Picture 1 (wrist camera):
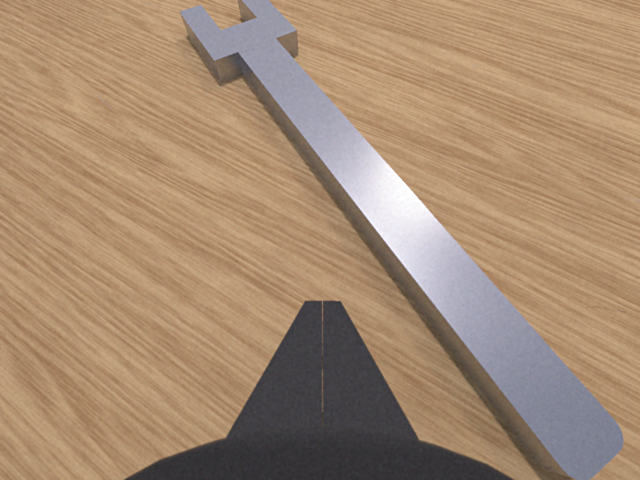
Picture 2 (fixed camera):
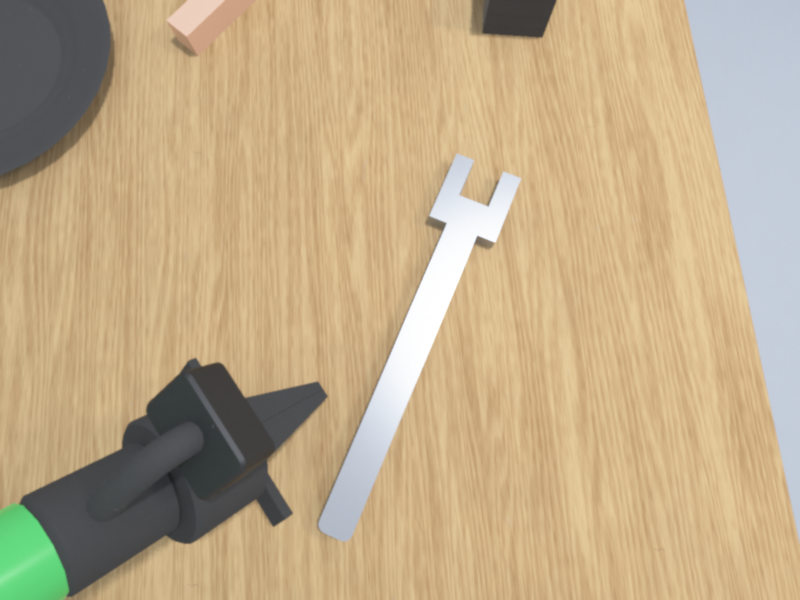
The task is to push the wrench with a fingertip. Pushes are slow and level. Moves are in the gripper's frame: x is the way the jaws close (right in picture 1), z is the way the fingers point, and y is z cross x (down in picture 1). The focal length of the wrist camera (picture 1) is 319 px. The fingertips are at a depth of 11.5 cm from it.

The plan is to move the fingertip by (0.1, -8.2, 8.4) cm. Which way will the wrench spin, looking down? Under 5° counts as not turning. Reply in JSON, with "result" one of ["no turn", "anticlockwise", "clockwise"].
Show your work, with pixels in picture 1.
The push goes from (322, 314) to (326, 89).
In picture 1, it goes mostly up.
The center of mass is at (325, 138).
The push's line passes through the center of mass.
Pushing up, through the center of mass, slides it with almost no turn.
Answer: {"result": "no turn"}
